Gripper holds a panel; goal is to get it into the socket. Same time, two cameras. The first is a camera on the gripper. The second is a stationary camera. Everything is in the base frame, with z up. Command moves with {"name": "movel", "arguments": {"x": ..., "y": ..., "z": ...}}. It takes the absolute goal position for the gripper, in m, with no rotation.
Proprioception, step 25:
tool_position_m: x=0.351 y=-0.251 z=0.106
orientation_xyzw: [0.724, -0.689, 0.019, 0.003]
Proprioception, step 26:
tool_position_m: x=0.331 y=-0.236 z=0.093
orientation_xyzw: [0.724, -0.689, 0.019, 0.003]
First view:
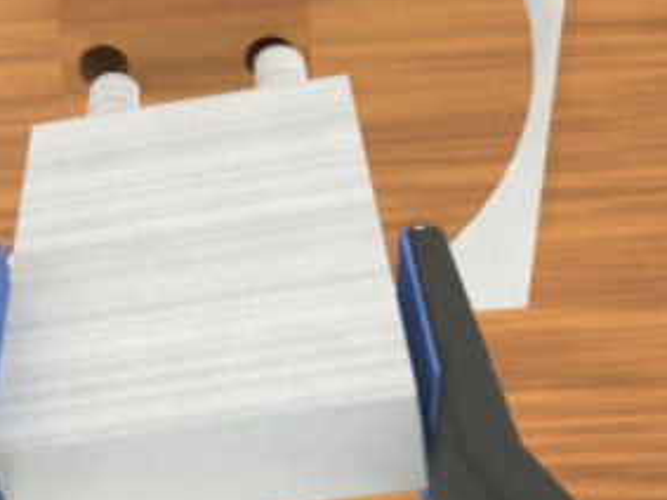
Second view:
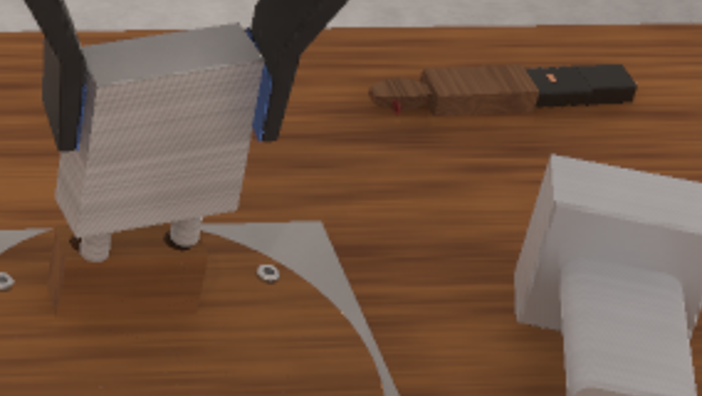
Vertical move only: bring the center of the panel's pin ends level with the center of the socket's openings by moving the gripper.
{"name": "movel", "arguments": {"x": 0.331, "y": -0.236, "z": 0.092}}
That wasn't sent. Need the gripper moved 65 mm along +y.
{"name": "movel", "arguments": {"x": 0.331, "y": -0.171, "z": 0.093}}
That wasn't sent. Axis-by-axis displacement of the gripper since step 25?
x=-0.020 y=0.015 z=-0.013
